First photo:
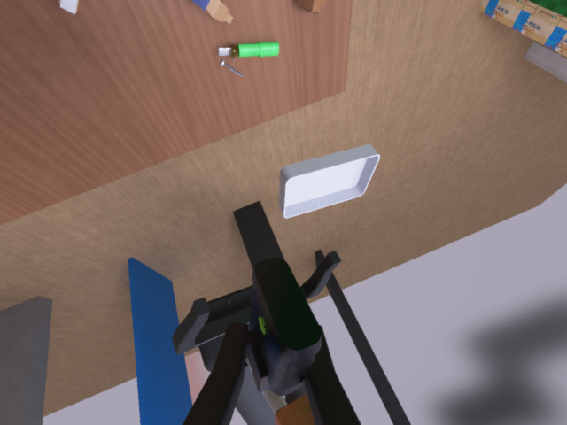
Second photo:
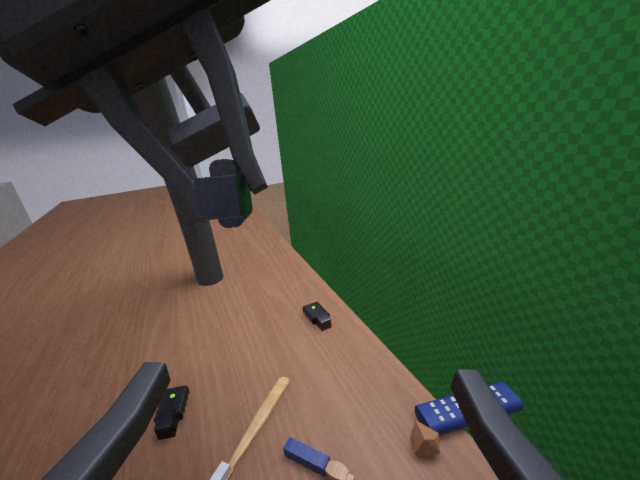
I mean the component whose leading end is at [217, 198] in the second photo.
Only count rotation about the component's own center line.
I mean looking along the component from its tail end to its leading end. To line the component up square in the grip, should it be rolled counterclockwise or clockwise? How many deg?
23° clockwise
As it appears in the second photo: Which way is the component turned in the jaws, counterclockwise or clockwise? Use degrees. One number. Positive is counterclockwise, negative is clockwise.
-23
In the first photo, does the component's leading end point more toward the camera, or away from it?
Away
